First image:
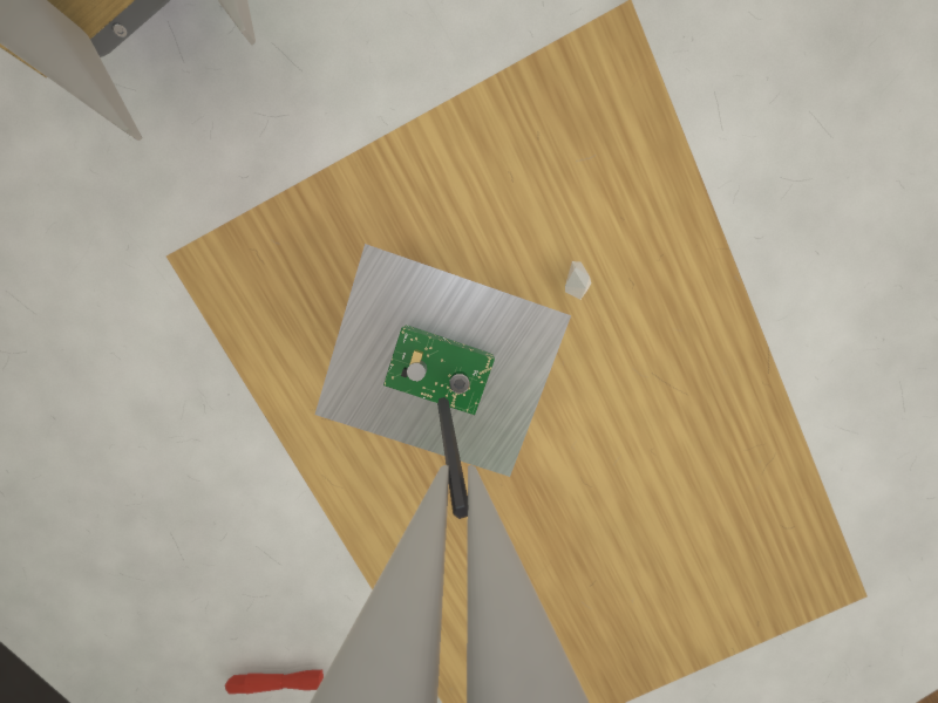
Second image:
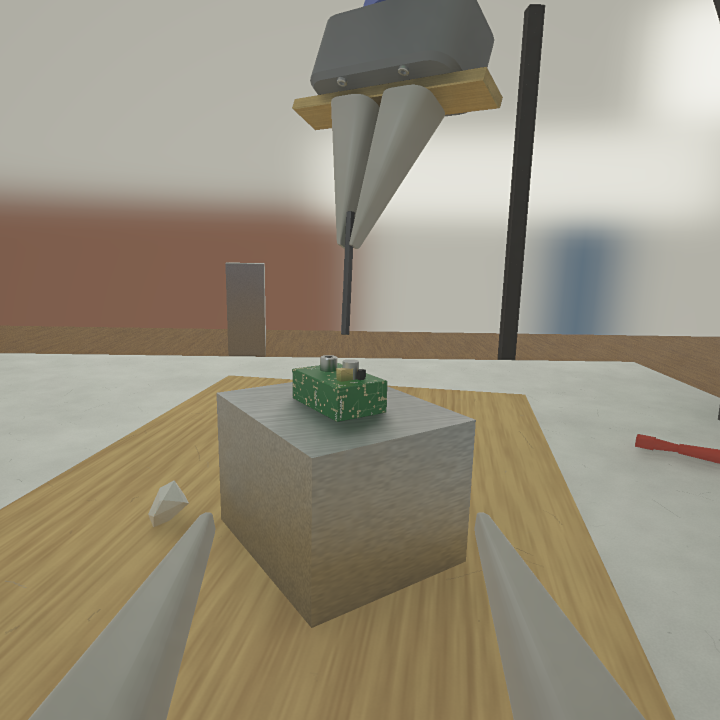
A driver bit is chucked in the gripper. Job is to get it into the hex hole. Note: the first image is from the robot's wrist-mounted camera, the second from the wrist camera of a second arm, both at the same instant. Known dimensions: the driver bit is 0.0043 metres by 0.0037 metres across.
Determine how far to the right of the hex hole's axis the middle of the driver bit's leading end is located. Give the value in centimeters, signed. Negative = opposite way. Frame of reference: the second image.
0.73
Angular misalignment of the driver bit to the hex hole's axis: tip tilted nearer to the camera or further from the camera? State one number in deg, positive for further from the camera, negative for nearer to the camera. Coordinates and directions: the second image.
-14
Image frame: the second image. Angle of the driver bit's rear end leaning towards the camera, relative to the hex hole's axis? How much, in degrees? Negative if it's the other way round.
-14
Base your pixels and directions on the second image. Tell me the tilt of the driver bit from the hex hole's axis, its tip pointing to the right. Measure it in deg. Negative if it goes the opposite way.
-2
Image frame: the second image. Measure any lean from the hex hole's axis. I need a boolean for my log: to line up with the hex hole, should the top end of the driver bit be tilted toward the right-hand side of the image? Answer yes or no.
no
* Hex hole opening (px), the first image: (459, 384)
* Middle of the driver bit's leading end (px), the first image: (442, 401)
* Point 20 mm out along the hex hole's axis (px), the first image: (458, 397)
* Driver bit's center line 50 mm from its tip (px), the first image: (458, 494)
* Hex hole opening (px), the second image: (328, 356)
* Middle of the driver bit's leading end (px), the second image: (345, 334)
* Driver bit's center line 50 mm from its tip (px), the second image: (349, 225)
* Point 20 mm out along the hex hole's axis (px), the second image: (329, 313)
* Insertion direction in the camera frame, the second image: [-0.02, 0.98, 0.22]
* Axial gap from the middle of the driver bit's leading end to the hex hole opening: 1.05 cm
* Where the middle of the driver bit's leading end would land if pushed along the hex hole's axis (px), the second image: (344, 357)
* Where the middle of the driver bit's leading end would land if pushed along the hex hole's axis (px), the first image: (444, 394)
